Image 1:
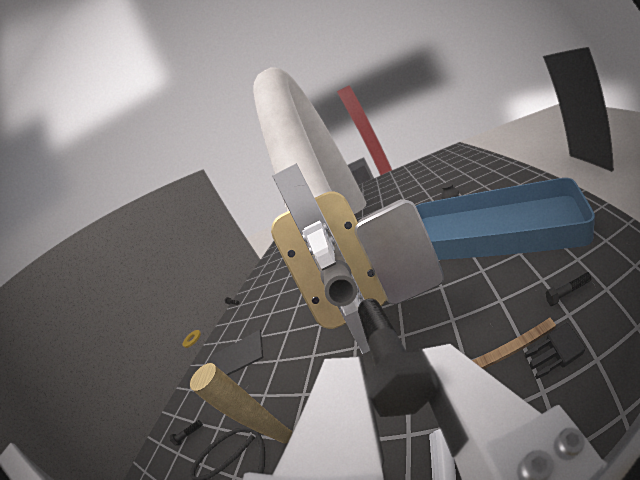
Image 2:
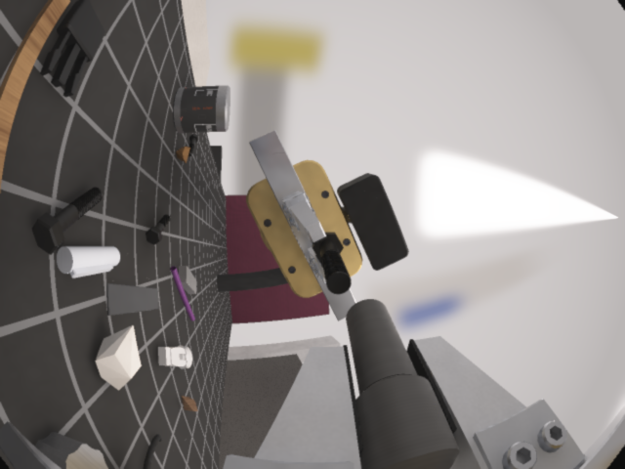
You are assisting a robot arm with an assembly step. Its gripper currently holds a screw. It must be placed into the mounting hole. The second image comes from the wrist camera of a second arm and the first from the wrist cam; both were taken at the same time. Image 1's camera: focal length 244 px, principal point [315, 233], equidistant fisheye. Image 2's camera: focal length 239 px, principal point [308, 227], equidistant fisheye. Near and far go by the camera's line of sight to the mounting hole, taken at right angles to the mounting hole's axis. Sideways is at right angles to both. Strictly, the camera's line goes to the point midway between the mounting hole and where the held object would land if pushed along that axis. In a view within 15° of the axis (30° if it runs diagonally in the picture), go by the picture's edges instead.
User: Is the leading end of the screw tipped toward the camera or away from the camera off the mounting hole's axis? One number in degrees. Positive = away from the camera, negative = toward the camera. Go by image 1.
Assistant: -2
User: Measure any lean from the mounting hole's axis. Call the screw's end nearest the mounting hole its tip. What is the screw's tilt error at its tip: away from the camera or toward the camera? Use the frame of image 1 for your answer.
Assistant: The tip is off by 2° toward the camera.
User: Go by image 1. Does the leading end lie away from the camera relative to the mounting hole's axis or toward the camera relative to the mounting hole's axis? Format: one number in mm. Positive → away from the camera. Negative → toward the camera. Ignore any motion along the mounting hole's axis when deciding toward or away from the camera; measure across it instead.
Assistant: 7.1
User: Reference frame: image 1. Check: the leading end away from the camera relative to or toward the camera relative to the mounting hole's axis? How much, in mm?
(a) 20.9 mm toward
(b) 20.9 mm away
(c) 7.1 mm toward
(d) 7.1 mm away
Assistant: d
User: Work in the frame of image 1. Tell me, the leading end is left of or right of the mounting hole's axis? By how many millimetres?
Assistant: 6.4 mm right
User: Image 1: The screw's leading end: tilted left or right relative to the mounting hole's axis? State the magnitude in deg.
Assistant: 2 degrees right
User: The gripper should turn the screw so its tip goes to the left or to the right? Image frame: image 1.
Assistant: So the tip goes to the left.
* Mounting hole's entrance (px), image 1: [341, 291]
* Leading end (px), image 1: [369, 308]
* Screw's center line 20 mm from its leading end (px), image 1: [381, 337]
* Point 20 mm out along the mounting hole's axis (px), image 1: [346, 309]
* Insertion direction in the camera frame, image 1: [0.02, -0.04, 1.00]
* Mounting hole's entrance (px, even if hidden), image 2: [366, 316]
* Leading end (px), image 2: [339, 283]
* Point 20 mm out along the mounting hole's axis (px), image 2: [356, 284]
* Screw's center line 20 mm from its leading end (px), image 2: [332, 261]
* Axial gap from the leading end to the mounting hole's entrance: 9.3 mm
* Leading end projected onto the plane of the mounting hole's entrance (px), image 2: [342, 299]
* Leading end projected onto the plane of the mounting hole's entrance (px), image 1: [364, 300]
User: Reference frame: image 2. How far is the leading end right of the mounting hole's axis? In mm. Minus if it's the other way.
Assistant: -5.2
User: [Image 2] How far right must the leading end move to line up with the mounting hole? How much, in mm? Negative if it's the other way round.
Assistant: 5.2
